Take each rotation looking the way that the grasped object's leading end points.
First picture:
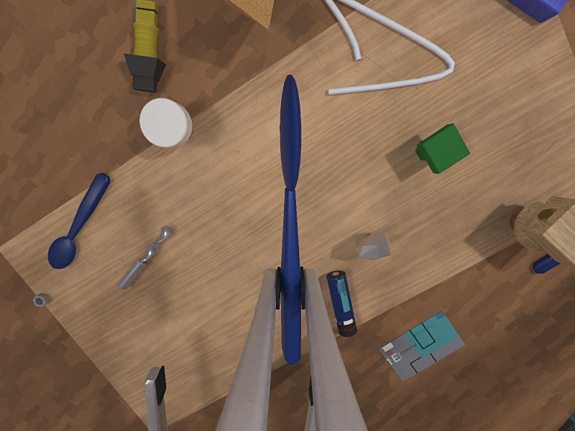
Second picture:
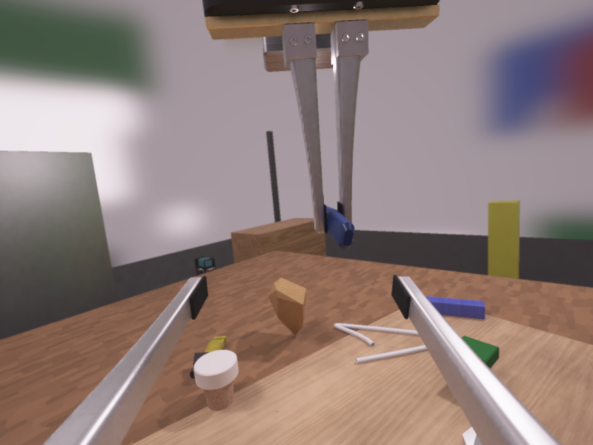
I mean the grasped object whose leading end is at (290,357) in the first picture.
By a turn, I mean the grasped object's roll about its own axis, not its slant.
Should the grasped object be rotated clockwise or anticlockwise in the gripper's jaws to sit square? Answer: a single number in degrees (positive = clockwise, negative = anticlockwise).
+11.5
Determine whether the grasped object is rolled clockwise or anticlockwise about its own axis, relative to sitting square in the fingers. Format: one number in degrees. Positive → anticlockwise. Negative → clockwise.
+11.5
